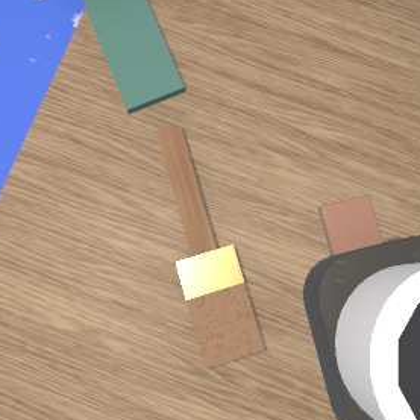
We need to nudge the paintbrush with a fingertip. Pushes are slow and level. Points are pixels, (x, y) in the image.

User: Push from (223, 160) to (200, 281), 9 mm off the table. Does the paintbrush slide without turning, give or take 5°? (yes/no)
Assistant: yes
